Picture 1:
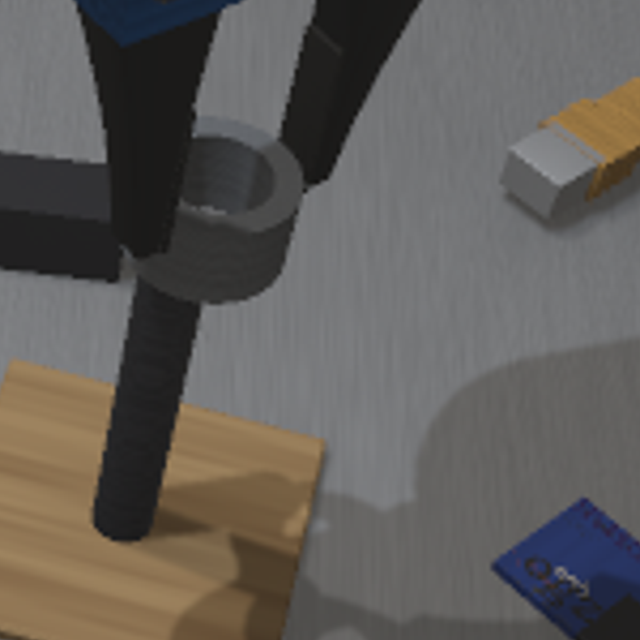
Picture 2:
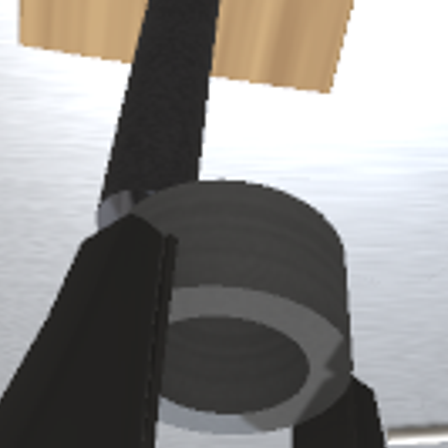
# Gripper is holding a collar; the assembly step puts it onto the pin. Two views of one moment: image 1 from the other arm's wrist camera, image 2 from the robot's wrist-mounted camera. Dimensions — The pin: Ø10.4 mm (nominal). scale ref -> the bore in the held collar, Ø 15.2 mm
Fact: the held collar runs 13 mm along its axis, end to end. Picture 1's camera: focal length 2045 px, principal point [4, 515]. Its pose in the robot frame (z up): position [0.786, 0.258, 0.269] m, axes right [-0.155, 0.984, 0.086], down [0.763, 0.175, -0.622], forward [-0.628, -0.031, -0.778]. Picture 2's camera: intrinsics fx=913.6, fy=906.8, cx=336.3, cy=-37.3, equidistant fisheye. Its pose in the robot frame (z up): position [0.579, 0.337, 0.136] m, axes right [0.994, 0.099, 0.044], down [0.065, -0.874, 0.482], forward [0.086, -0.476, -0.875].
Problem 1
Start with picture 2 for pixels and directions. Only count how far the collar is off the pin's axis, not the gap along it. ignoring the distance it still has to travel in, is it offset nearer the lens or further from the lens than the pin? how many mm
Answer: nearer the lens, 4 mm
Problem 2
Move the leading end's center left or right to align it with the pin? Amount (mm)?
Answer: left, 9 mm
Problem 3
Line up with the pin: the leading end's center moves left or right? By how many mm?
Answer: left, 9 mm
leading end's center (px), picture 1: [202, 245]
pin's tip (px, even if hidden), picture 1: [181, 234]
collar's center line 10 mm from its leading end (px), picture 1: [215, 191]
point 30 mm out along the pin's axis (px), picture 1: [216, 66]
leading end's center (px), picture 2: [228, 262]
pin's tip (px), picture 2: [144, 225]
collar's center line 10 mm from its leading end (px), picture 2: [223, 342]
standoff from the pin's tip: 7 mm
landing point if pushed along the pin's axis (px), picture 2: [231, 212]
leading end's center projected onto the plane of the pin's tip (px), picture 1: [194, 282]
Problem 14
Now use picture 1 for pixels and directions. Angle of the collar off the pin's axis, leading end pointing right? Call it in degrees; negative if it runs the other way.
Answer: 0
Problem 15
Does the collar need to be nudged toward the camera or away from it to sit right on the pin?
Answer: Away from it
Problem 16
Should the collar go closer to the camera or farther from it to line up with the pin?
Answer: Farther
